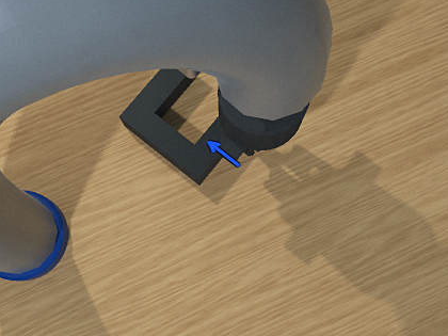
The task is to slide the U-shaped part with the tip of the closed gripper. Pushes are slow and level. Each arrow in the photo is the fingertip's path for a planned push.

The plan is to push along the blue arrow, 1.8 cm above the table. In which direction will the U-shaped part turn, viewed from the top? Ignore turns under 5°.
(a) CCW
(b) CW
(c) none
c

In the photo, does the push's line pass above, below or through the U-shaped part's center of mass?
Through it

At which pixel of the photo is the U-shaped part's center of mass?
(183, 123)

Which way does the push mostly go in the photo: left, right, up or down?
left
